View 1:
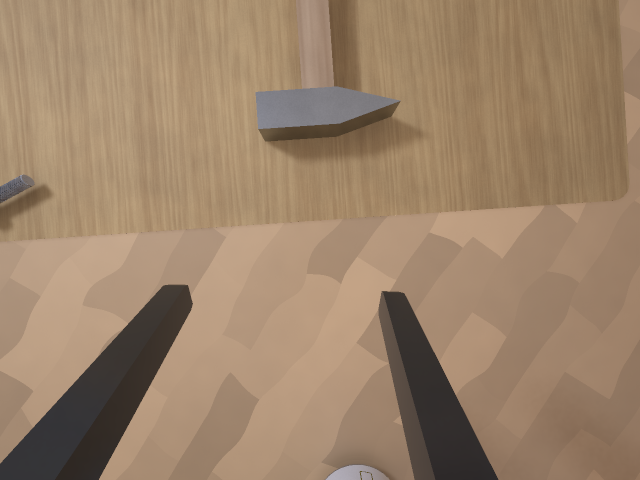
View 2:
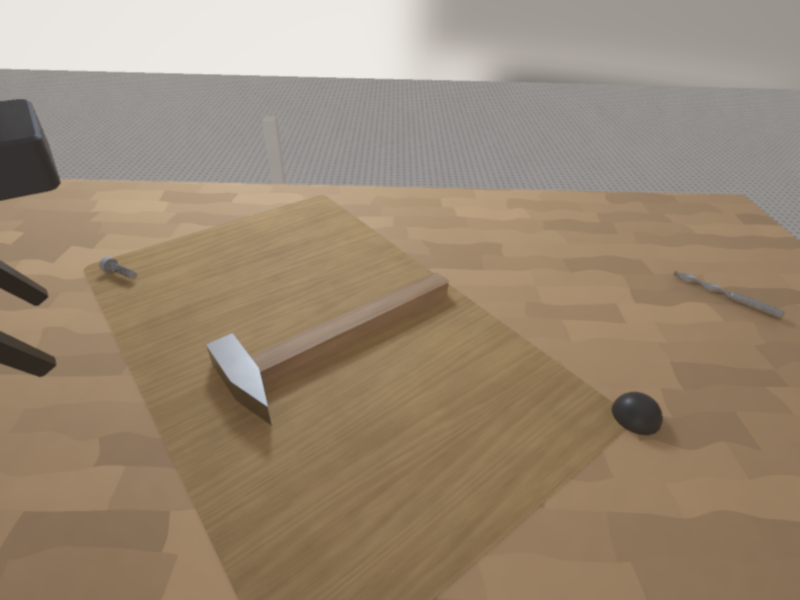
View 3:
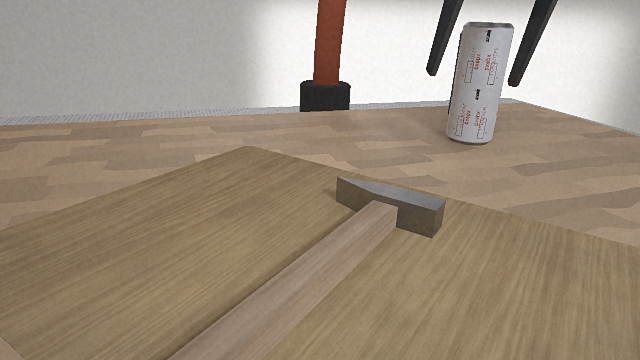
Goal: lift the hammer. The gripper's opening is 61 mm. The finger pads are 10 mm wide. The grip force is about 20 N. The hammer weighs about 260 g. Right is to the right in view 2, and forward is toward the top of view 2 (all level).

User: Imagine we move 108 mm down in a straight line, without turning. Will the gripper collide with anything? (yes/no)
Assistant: yes
